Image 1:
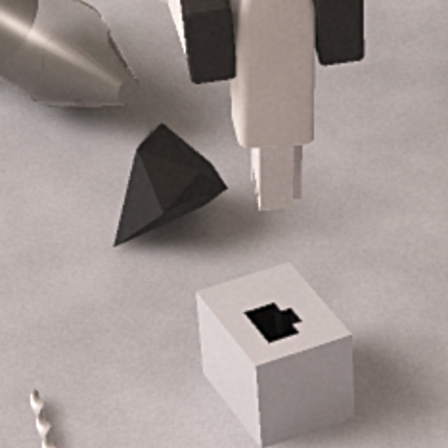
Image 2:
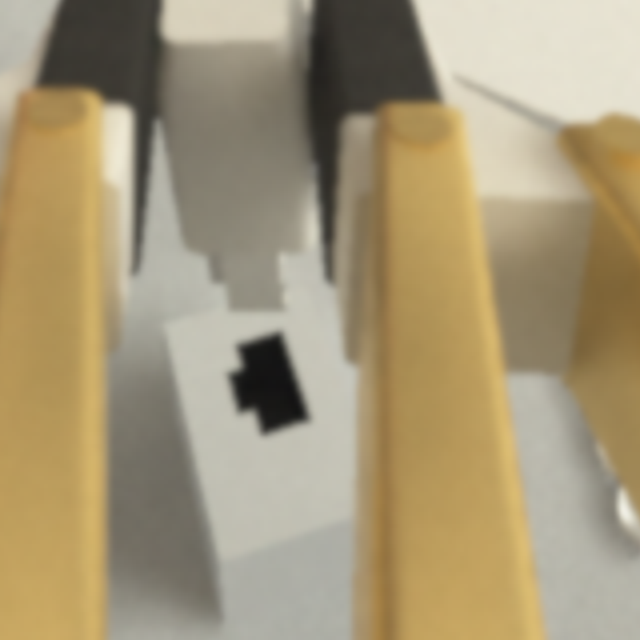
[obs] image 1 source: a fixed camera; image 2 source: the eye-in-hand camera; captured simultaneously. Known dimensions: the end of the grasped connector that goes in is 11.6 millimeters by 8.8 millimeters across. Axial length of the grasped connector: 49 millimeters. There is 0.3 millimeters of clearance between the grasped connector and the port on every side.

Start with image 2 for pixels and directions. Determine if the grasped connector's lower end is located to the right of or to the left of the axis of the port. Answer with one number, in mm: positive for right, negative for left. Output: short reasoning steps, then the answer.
Tip at [257, 264], port at [272, 381]
Gap along the axis ≈ 31.0 mm
Pushed straight in, it lands at [258, 387]
Its miss has a component of 13.4 px left
Scale that way ≈ 7.26 px/mm
Offset = 13.4 / 7.26 = 1.8 mm
Answer: -1.8
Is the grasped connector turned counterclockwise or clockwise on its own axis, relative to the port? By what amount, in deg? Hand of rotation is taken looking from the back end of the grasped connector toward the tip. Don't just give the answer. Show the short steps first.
Across its tip, its midline runs from [221, 264] to [293, 263]
Matched to the port, that would run from [222, 275] to [291, 253]
So it's rolled about 17° clockwise
Answer: Clockwise, 17°
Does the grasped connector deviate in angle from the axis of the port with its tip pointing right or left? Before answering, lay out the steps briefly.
Tip at [257, 264]
30 mm back along its center line: [239, 113]
If it were straight, that would be at [254, 108]
The difference has a component of 15.5 px left
At about 9.5 px/mm, that's 15.5 / 9.5 = 1.6 mm
Its back end leans asin(1.6 / 30) = 3° that way, so its tip points right
Answer: Right
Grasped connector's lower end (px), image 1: [272, 194]
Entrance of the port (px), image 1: [271, 322]
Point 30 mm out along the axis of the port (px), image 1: [263, 201]
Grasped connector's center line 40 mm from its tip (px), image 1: [272, 13]
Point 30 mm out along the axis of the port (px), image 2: [272, 262]
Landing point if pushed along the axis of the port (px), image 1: [279, 319]
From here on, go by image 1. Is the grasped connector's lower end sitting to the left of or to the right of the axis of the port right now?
Right
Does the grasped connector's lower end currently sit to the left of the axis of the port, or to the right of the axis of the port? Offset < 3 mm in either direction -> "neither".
neither
